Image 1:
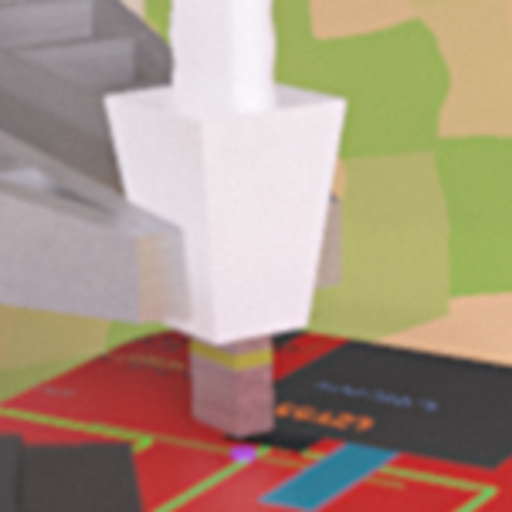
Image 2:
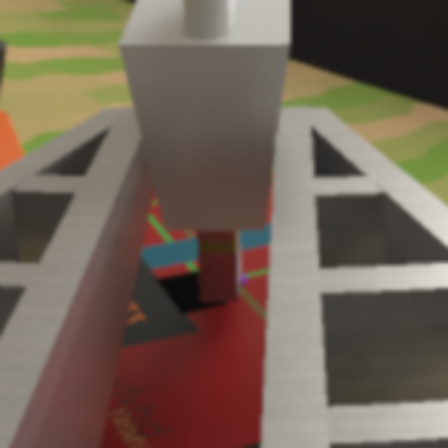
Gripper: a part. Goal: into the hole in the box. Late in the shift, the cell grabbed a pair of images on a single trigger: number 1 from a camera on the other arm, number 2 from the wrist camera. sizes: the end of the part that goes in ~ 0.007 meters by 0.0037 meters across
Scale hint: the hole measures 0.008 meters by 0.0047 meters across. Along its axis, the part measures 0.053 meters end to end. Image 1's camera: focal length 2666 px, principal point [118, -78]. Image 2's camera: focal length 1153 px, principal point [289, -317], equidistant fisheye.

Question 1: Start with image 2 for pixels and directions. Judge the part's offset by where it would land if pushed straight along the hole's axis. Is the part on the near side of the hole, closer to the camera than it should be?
Yes
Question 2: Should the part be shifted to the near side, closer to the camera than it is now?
No
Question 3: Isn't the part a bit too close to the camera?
Yes
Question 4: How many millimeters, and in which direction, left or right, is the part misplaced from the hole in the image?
3.2 mm, right
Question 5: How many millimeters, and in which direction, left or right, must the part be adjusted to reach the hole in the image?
3.2 mm, left
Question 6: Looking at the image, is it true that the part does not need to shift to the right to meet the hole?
Yes
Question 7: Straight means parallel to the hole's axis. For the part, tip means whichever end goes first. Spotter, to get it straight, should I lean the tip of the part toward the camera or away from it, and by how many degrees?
Toward the camera, 2°
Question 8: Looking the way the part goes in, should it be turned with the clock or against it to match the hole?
Against it
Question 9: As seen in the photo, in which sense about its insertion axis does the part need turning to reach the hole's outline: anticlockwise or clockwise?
anticlockwise
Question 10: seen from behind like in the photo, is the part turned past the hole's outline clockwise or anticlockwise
clockwise
